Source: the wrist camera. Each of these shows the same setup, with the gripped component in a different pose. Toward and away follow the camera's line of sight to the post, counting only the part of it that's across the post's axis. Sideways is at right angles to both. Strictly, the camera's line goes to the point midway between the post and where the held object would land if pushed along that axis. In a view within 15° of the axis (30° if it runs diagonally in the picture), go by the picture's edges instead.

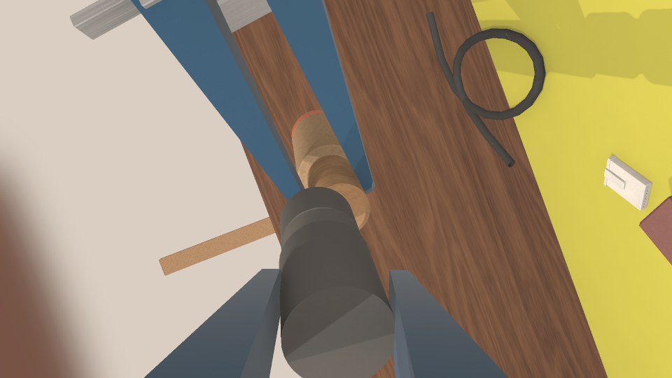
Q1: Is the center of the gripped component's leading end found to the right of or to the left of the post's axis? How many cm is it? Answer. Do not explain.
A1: Left, 0.96 cm
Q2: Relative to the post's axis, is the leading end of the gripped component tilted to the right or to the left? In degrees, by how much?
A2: 0°
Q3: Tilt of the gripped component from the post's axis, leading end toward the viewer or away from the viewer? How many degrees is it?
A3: 0°
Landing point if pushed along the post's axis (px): (314, 209)
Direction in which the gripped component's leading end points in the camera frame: [-0.11, -0.34, 0.94]

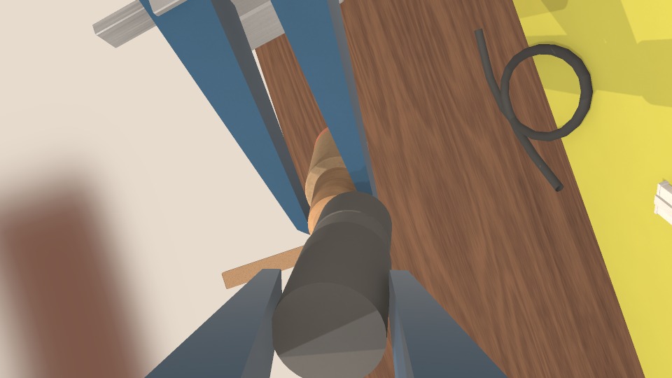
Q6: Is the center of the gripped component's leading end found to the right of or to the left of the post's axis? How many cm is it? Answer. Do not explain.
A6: Right, 0.62 cm
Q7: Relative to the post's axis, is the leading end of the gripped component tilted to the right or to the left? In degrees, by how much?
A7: Right, 6°
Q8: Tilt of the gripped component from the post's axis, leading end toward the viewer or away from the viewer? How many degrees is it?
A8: 0°
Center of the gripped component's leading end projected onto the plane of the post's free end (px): (355, 223)
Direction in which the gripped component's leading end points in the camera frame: [0.12, -0.30, 0.95]

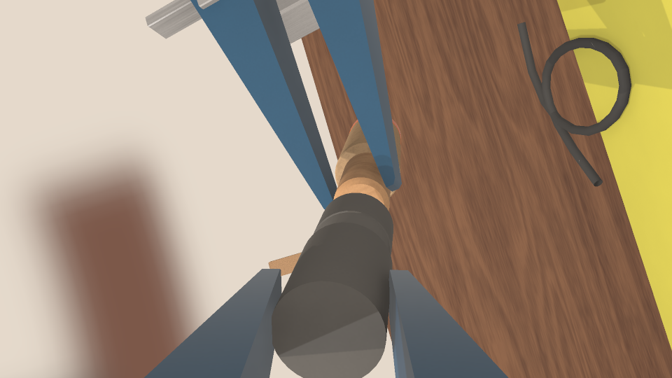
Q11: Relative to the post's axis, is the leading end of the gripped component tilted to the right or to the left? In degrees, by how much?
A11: Right, 1°
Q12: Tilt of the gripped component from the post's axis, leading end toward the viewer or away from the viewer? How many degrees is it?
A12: Away, 1°
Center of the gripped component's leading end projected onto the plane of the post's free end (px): (360, 210)
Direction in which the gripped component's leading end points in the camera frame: [0.13, -0.29, 0.95]

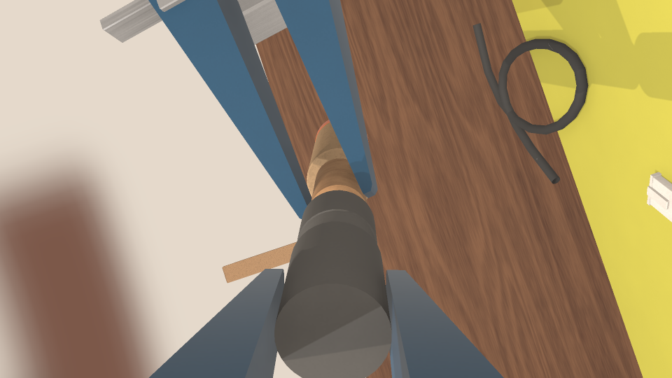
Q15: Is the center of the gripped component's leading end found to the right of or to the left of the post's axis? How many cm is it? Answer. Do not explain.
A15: 0.00 cm
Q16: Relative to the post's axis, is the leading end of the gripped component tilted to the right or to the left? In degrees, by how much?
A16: 0°
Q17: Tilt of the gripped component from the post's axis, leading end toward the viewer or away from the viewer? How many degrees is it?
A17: 0°
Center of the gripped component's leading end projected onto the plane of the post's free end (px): (338, 214)
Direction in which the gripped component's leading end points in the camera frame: [0.02, -0.31, 0.95]

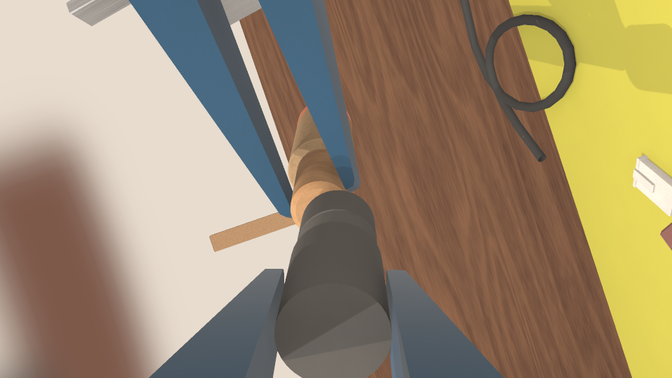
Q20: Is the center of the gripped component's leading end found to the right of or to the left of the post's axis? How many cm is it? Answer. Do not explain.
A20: Right, 0.64 cm
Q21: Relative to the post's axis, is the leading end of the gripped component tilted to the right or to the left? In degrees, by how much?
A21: Right, 2°
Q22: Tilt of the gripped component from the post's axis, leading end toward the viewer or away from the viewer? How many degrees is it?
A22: Away, 4°
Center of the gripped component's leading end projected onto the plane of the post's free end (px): (337, 218)
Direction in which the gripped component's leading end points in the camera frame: [0.02, -0.31, 0.95]

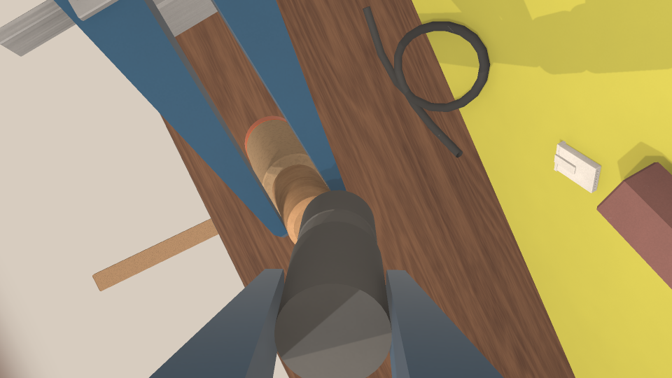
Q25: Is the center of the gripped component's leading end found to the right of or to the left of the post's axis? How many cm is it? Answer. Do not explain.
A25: Right, 0.63 cm
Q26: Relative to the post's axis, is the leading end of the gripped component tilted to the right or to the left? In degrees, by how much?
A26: Right, 13°
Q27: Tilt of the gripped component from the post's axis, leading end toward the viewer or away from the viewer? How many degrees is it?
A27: Away, 9°
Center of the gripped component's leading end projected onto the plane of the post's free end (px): (335, 220)
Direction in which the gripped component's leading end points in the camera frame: [0.02, -0.31, 0.95]
